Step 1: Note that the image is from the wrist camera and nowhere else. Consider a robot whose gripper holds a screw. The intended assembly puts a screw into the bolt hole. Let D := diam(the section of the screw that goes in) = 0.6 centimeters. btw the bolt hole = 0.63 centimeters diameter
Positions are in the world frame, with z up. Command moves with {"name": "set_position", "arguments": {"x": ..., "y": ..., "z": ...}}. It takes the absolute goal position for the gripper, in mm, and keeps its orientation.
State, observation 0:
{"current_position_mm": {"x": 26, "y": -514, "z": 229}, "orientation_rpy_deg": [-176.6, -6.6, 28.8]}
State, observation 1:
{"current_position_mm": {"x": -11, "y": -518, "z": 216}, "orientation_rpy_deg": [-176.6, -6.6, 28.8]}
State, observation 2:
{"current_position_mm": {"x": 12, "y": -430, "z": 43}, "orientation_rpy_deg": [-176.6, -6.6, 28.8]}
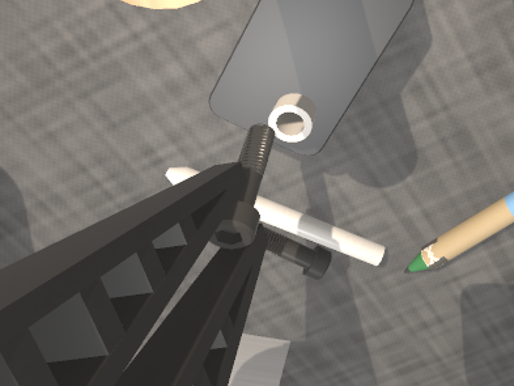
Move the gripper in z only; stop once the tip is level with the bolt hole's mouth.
{"name": "set_position", "arguments": {"x": 12, "y": -430, "z": 42}}
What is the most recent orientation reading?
[-176.6, -6.6, 28.8]
